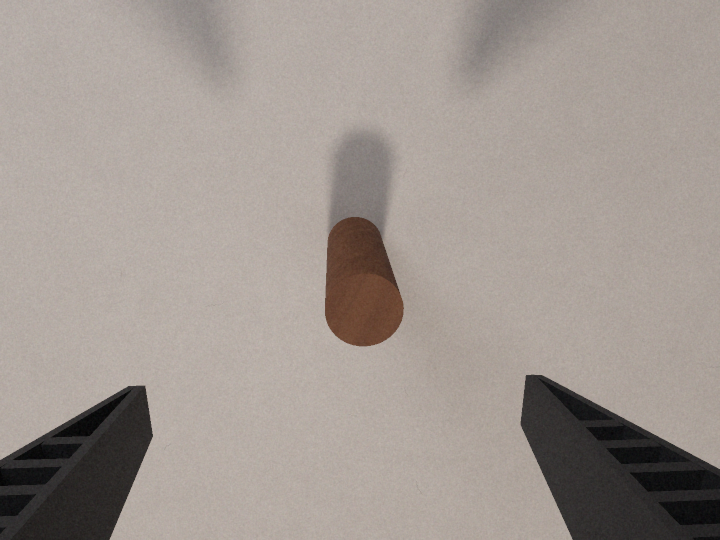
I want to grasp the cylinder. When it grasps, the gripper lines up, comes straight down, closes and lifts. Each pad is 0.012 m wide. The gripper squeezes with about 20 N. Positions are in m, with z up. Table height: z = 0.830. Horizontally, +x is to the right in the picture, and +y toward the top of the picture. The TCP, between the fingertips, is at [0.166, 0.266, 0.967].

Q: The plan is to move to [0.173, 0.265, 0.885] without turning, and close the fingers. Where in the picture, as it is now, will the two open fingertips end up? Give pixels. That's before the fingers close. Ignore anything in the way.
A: [245, 282] and [465, 278]

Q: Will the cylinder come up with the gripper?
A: Yes
